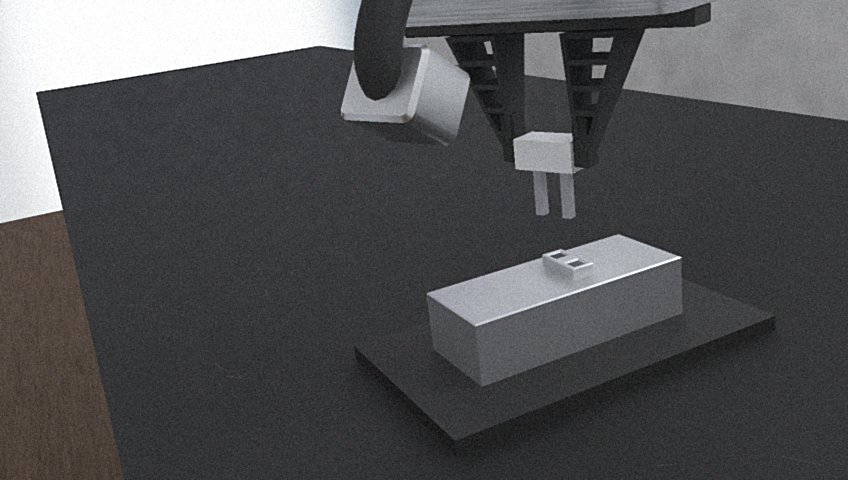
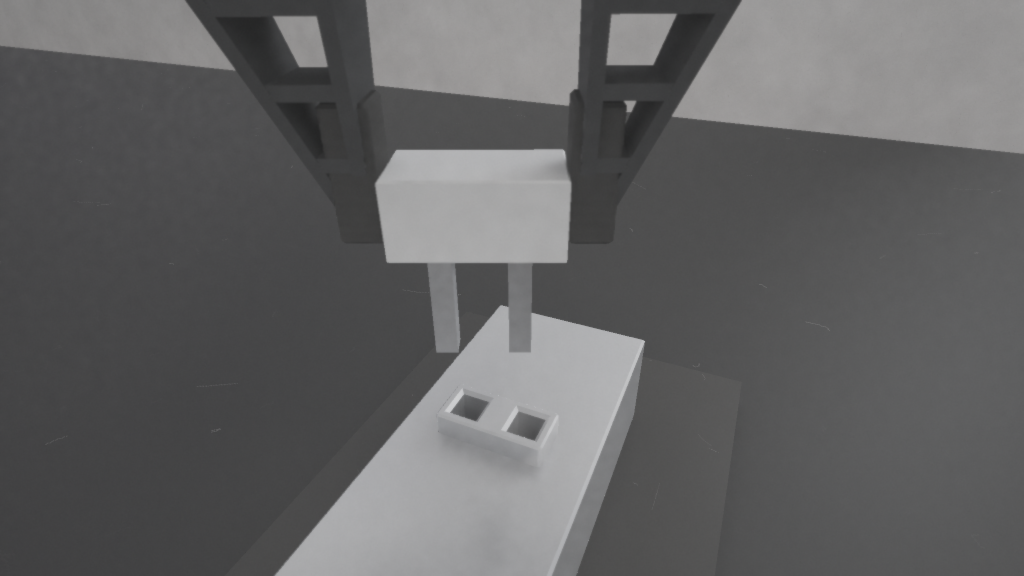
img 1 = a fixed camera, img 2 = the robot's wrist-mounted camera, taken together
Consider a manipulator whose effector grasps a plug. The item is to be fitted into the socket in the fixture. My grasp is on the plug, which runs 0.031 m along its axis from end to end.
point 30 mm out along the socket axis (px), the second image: (493, 279)

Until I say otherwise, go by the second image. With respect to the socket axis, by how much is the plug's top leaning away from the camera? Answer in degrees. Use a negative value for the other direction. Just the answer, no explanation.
0
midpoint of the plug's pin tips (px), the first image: (555, 215)
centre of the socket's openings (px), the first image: (567, 258)
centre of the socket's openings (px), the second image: (497, 413)

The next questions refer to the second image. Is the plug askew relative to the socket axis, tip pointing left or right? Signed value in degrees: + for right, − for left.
0

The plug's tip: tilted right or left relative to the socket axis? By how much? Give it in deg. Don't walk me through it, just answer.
0°
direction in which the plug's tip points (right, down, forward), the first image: [0.12, 0.94, 0.33]
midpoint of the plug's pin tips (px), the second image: (484, 345)
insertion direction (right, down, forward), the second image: [0.01, 0.85, 0.53]

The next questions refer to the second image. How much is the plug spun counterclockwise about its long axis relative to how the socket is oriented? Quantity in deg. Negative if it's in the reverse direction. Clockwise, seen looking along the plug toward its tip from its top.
+23

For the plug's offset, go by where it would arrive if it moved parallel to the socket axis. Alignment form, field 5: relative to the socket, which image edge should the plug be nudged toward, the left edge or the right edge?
Right edge

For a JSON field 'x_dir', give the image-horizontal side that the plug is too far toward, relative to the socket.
left
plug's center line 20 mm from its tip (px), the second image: (479, 238)

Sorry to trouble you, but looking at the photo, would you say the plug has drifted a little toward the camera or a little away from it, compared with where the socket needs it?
toward

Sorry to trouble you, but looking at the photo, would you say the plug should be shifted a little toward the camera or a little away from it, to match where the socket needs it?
away
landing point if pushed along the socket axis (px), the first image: (558, 260)
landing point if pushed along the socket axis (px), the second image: (487, 427)
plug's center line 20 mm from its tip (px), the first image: (552, 165)
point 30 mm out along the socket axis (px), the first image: (562, 186)

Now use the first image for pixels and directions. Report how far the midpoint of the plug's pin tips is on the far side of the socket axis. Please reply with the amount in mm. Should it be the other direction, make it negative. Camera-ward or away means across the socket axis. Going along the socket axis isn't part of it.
-2.1

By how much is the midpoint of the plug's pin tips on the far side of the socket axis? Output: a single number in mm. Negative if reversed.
-2.1
